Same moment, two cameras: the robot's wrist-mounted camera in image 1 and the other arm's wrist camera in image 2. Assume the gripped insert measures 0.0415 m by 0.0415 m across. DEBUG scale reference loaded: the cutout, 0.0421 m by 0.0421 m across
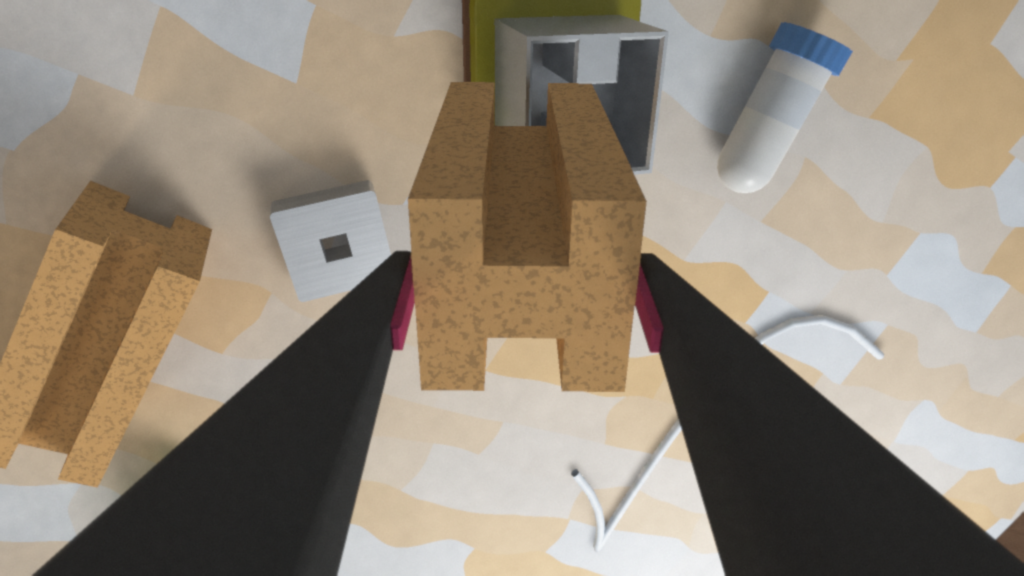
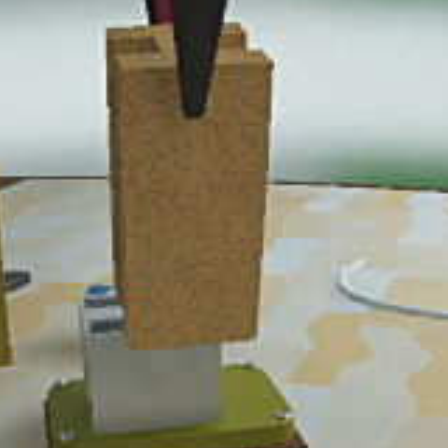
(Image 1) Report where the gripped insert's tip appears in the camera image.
(520, 151)
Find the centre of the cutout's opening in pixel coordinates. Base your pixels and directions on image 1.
(594, 110)
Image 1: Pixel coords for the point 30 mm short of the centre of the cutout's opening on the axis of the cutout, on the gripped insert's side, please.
(634, 137)
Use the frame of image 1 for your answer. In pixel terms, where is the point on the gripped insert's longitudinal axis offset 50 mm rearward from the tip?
(522, 214)
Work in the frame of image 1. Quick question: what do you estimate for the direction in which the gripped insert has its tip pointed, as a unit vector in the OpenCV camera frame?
[0.00, -0.49, 0.87]
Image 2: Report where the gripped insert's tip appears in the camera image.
(181, 310)
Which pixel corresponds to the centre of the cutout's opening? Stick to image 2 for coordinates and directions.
(145, 309)
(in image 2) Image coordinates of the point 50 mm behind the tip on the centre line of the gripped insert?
(183, 176)
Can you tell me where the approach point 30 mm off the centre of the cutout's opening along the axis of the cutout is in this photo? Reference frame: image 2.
(141, 229)
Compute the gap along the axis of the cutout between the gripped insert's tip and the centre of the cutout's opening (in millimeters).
7.3 mm
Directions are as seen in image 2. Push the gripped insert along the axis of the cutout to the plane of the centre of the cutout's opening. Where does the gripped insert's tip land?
(182, 330)
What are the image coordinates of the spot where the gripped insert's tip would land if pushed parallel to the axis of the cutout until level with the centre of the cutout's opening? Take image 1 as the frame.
(513, 144)
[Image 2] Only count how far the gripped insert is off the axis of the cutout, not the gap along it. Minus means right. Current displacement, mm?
-12.9 mm
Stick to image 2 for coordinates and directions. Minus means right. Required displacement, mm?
12.9 mm
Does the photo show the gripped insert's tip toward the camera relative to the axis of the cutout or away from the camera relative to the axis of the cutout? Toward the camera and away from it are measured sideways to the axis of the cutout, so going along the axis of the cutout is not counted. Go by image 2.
Toward
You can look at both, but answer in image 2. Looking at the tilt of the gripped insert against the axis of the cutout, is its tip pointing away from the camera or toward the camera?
Away
